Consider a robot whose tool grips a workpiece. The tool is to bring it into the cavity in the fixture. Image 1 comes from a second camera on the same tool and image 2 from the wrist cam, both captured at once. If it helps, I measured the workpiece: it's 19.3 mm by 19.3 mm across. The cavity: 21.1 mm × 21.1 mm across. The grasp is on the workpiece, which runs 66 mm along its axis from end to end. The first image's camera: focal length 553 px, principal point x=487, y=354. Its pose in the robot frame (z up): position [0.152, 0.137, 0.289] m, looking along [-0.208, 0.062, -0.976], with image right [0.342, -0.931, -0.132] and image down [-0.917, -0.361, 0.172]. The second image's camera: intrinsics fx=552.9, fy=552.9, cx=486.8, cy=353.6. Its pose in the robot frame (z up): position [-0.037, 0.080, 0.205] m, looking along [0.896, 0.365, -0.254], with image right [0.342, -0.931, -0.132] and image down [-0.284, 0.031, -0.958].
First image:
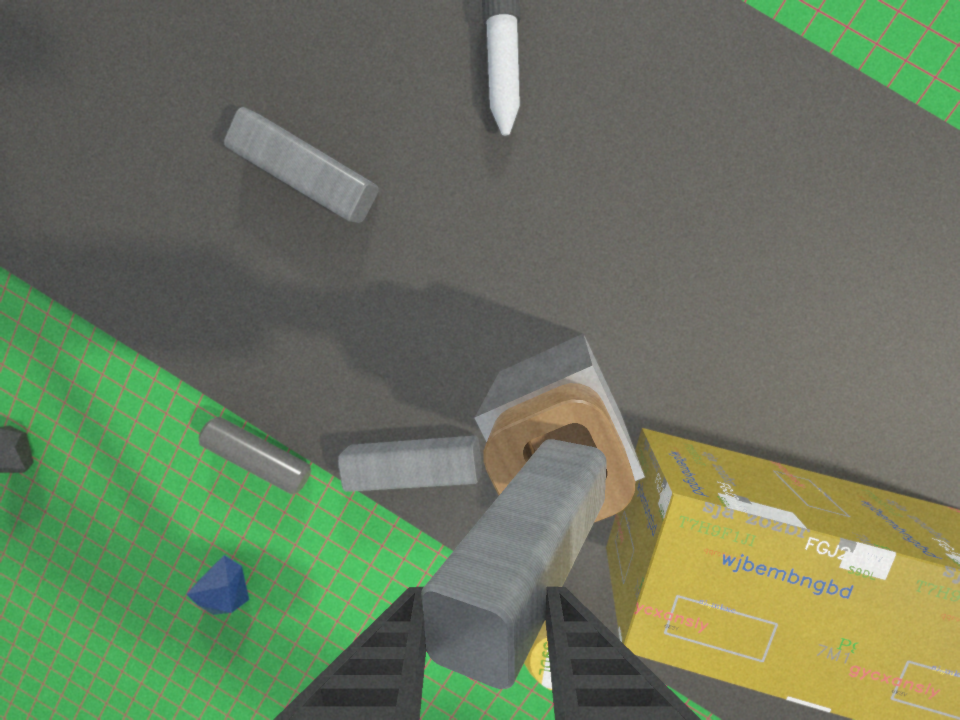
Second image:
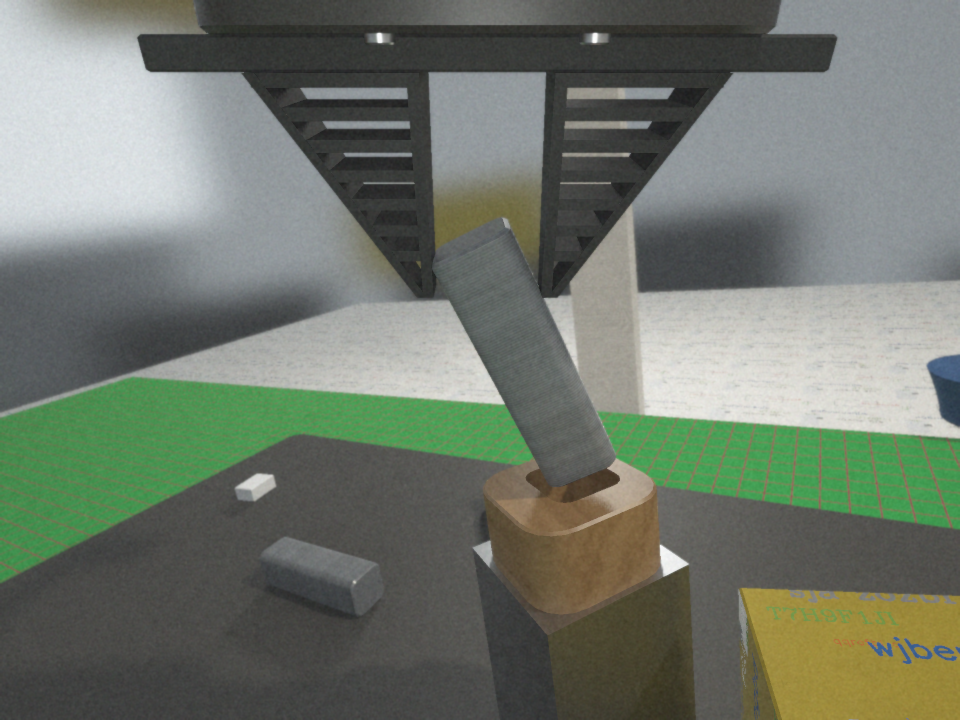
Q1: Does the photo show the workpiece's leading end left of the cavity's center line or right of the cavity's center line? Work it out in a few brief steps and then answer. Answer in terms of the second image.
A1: Tip at x=578, y=458, cavity at x=571, y=477
Gap along the axis ≈ 5.8 mm
Pushed straight in, it lands at x=580, y=477
Its miss has a component of 8.6 px right
Scale that way ≈ 3.71 px/mm
Offset = 8.6 / 3.71 = 2.3 mm
Final answer: right
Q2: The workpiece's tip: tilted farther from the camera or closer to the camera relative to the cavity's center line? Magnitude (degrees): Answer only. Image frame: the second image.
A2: farther, 10 degrees
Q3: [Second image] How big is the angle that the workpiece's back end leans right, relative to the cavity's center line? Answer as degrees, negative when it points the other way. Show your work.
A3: Tip at x=578, y=458
50 mm back along its center line: x=498, y=298
If it were straight, that would be at x=560, y=273
The difference has a component of 62.4 px left
At about 4.15 px/mm, that's 62.4 / 4.15 = 15.0 mm
Its back end leans asin(15.0 / 50) = 17° that way, so its tip points right
Final answer: -17
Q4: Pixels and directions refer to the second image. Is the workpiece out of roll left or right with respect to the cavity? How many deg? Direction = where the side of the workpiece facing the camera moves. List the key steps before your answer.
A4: Across its tip, its midline runs from x=548, y=470 to x=608, y=445
Matched to the cavity, that would run from x=553, y=477 to x=602, y=438
So it's rolled about 27° left
Final answer: left, 27 degrees
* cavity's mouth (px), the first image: x=564, y=463
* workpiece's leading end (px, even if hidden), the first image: x=573, y=472
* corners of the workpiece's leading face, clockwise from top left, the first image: x=544, y=439, x=604, y=450, x=602, y=505, x=544, y=492
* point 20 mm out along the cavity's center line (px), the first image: x=565, y=491
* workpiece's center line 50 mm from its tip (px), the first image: x=500, y=585
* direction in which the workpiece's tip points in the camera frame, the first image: [0.44, -0.29, 0.85]
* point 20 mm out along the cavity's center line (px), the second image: x=564, y=409
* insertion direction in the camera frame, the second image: [0.13, 0.96, 0.25]
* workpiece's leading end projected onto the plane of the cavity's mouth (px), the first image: x=572, y=464
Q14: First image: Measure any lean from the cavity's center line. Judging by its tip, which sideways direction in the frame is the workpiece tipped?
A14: Right
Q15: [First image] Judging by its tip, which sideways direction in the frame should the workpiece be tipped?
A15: Left
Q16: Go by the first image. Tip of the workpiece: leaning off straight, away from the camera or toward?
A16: Toward
